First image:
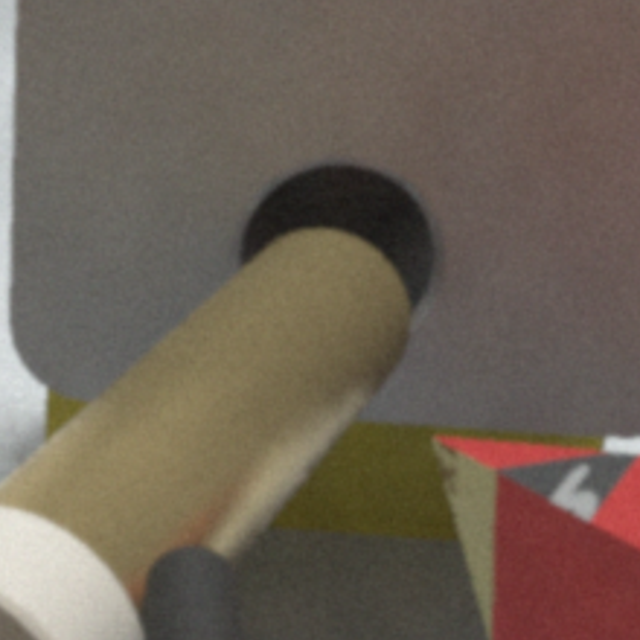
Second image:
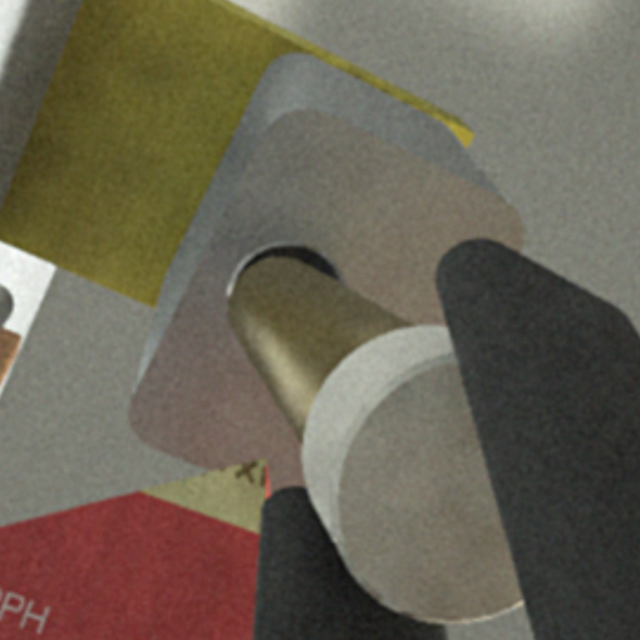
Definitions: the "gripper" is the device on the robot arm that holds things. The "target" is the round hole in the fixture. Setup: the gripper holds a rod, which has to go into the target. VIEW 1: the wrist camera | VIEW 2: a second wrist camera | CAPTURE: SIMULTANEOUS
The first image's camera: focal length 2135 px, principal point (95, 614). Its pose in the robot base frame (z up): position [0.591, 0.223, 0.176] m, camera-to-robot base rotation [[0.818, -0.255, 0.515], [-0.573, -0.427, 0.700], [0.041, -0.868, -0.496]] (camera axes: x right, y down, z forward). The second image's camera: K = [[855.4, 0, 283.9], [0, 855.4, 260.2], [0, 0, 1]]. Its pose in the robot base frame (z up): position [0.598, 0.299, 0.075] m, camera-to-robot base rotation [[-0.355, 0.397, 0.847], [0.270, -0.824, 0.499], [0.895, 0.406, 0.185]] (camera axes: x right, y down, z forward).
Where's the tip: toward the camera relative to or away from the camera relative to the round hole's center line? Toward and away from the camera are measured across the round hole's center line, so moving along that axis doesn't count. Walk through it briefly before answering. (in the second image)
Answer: The second image: tip at (279, 308), round hole at (287, 297)
The first image: tip at (324, 316), round hole at (336, 262)
Let g be the gap along the axis, d the offset away from the second image's camera, and s the offset to the right in the second image
s ≈ -1.5 mm
In the second image it looks 1.6 mm out along the axis: 0.42 g + 0.91 d + 0.01 s = 1.6
In the first image it looks 4.9 mm out along the axis: 0.34 g - 0.32 d - 0.88 s = 4.9
Solving: g = 8.5 mm, d = -2.2 mm
So: Toward
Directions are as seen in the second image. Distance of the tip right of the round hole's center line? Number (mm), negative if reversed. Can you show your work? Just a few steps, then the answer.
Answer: Tip at (279, 308), round hole at (287, 297)
Gap along the axis ≈ 8.3 mm
Pushed straight in, it lands at (278, 287)
Its miss has a component of 9.0 px left
Scale that way ≈ 5.86 px/mm
Offset = 9.0 / 5.86 = 1.5 mm
So: -1.5
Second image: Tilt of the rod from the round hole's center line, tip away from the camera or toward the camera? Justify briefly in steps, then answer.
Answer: Tip at (279, 308)
50 mm back along its center line: (359, 386)
If it were straight, that would be at (284, 510)
The difference has a component of 107.1 px toward the camera
At about 7.94 px/mm, that's 107.1 / 7.94 = 13.5 mm
Its rear end leans asin(13.5 / 50) = 16° that way, so its tip points away from the camera
So: Away
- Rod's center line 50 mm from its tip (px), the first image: (120, 527)
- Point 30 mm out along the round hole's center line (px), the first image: (343, 386)
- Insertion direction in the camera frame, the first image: [0.08, -0.49, 0.87]
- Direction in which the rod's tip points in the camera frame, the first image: [0.39, -0.43, 0.82]
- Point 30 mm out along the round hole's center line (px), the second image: (292, 389)
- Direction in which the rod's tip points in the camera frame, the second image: [-0.17, -0.11, 0.98]
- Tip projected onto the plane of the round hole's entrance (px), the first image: (323, 284)
